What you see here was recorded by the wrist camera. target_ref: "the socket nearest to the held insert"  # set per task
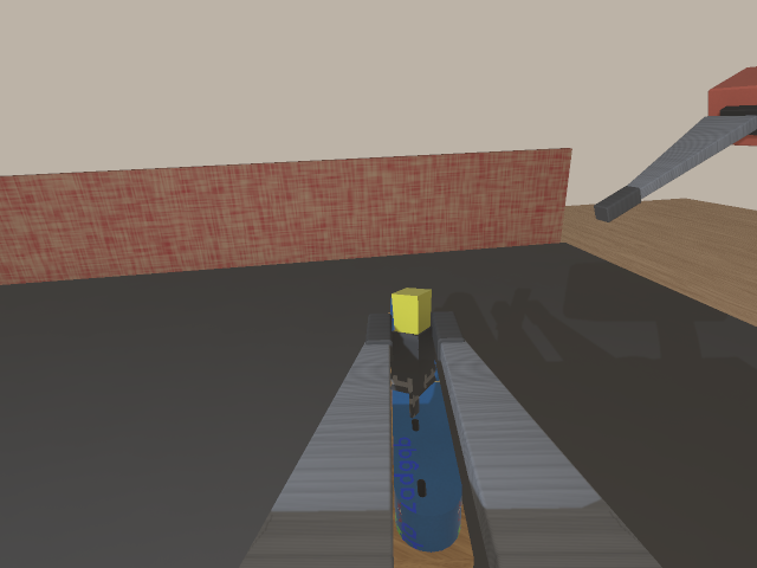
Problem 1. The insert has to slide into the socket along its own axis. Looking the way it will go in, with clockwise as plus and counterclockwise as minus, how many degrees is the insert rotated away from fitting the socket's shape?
+29°

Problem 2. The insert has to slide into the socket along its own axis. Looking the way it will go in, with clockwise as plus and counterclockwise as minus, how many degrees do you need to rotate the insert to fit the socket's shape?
-29°

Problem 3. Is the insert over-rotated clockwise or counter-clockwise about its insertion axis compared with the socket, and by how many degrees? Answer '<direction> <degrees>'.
clockwise 29

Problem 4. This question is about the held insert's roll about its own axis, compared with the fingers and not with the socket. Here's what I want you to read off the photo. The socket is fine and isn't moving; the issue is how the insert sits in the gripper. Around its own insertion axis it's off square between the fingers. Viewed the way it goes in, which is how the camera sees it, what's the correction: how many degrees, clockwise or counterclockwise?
29 degrees counterclockwise

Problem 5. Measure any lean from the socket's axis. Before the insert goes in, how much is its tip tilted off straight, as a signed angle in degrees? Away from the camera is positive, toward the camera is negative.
-10°

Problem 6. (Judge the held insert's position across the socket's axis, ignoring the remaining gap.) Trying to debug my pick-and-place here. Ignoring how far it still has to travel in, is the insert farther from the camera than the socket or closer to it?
Closer

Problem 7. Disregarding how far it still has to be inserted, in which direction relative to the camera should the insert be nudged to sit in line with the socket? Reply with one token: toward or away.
away
